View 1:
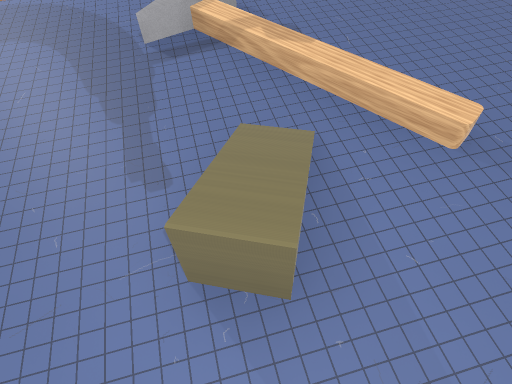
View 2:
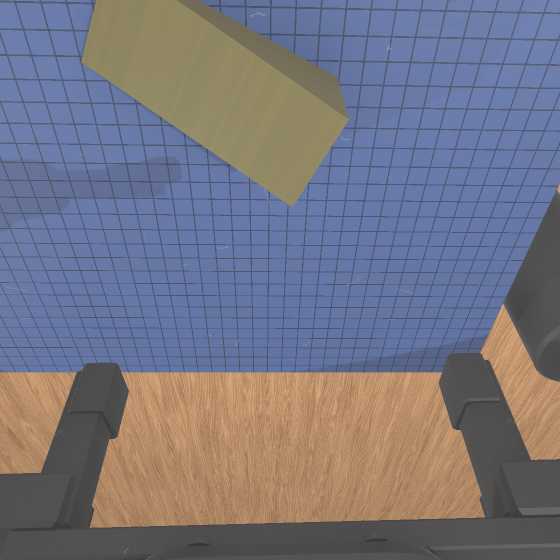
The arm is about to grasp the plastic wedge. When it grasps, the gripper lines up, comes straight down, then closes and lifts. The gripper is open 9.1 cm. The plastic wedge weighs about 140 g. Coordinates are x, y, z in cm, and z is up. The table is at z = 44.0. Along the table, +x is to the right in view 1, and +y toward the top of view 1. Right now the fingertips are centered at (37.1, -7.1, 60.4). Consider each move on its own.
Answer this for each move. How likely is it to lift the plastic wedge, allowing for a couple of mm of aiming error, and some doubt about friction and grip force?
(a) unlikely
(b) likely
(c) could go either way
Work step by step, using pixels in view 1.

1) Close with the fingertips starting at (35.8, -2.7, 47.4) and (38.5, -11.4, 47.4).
Open fingertips: (197, 149) and (249, 320)
Their height above the table: 3.4 cm
Way in: clear.
The fingers overlap it by 1.4 cm from their tips.
They meet a corner or a slope.
That's too steep for friction to hold.
Answer: a

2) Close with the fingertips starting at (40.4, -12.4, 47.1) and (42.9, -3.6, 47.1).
Open fingertips: (305, 351) and (339, 162)
Their height above the table: 3.1 cm
Way in: clear.
Between the pads: nothing. They close 0.4 cm to the side of it.
Answer: a
